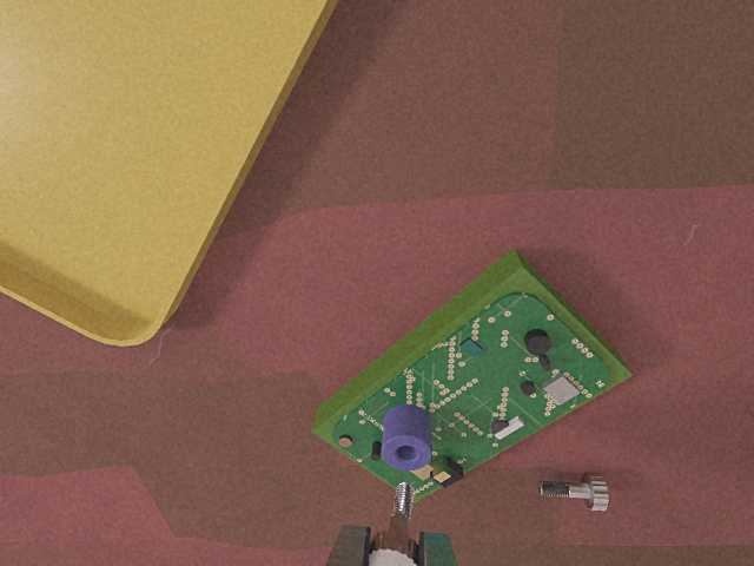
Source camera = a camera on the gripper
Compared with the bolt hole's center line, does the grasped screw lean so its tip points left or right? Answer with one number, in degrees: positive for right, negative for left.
7

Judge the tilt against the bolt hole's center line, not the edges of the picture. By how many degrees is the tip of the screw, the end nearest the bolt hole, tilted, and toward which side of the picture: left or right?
7° to the right

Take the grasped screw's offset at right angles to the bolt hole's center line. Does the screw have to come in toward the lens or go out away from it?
in

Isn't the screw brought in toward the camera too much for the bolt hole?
No

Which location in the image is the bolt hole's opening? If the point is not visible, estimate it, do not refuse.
(406, 454)

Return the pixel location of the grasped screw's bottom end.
(406, 488)

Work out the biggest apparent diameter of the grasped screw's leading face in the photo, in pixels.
18

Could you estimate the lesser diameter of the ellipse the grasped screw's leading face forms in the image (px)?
11

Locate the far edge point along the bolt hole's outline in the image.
(406, 461)

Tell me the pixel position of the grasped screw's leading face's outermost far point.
(405, 493)

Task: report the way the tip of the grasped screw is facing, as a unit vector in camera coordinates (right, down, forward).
[0.21, -0.46, 0.86]

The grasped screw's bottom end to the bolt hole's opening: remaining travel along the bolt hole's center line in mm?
7.7 mm

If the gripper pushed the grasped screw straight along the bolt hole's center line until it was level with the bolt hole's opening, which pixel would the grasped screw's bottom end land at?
(406, 468)

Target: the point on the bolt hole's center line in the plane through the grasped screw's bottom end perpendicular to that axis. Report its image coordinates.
(406, 473)

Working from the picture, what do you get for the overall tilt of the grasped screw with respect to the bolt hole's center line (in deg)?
7
